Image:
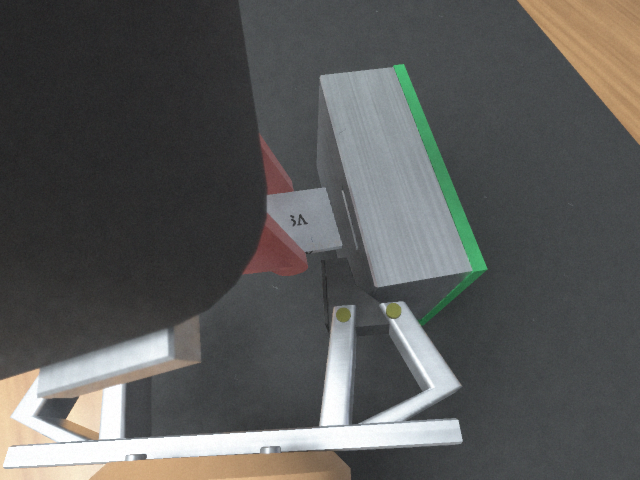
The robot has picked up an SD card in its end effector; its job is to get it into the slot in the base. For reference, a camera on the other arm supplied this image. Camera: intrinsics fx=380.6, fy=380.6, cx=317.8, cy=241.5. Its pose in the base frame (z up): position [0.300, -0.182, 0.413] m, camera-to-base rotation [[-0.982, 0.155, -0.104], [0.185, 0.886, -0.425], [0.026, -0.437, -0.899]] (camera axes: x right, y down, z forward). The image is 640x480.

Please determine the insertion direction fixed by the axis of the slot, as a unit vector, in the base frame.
[-1.00, 0.00, 0.00]

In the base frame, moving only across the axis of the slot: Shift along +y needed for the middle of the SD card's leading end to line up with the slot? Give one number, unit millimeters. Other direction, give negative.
-1

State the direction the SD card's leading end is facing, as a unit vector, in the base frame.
[-0.99, -0.05, -0.09]

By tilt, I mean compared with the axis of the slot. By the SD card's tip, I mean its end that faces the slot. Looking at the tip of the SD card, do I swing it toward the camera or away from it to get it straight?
Toward

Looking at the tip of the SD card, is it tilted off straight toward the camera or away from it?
Away
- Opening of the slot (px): x=349, y=216
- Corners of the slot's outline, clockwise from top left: x=342, y=186, x=357, y=245, x=356, y=248, x=341, y=190
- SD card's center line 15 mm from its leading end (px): x=291, y=223
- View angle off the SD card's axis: 75.3 deg
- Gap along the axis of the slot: 6 mm
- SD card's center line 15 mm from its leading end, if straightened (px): x=291, y=223
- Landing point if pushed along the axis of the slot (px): x=351, y=214
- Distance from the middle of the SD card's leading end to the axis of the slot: 4 mm
